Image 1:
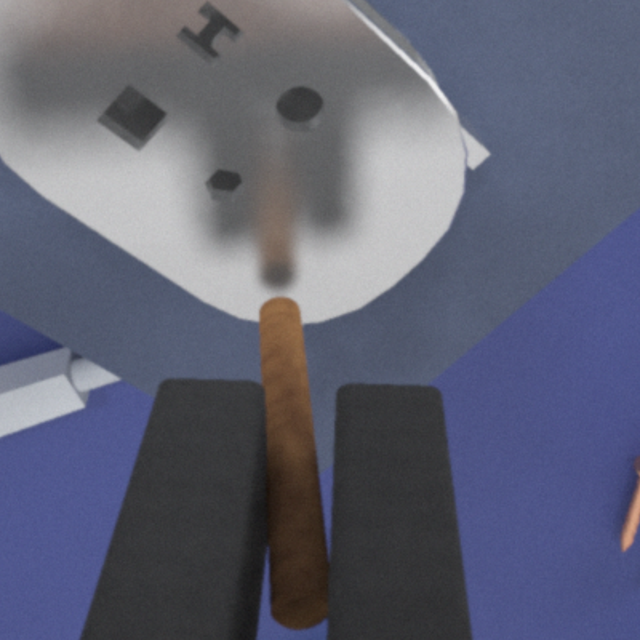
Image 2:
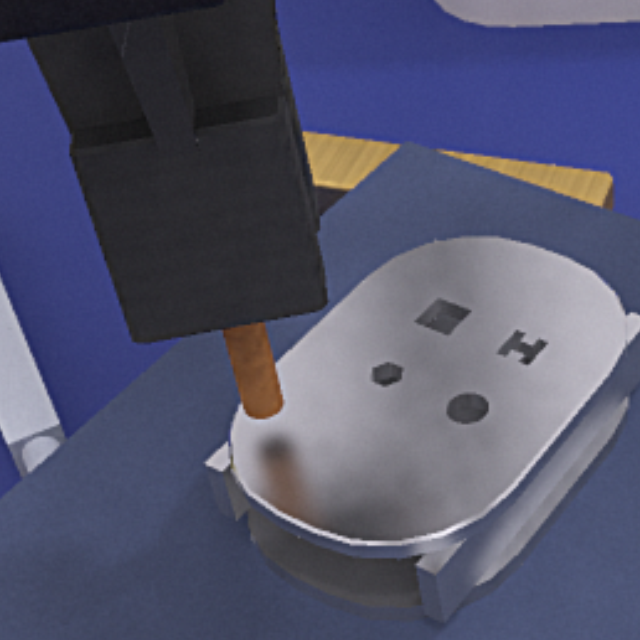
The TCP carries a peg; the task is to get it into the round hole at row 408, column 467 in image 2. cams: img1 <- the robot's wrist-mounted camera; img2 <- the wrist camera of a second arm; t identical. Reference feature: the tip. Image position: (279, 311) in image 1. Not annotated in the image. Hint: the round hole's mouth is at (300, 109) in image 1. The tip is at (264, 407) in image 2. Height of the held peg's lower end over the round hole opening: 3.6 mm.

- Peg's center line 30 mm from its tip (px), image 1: (295, 515)
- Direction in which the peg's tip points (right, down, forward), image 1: [-0.13, -0.46, 0.88]
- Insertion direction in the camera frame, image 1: [-0.12, -0.46, 0.88]
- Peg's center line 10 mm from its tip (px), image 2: (249, 351)
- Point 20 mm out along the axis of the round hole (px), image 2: (452, 292)
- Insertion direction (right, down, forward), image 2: [0.04, 0.73, 0.68]
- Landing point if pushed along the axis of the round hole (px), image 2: (269, 426)
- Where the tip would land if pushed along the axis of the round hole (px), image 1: (278, 294)
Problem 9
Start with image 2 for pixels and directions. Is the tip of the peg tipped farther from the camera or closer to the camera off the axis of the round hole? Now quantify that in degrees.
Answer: Farther, 0.8°
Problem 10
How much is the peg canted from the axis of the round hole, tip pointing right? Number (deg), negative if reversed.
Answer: -0.1
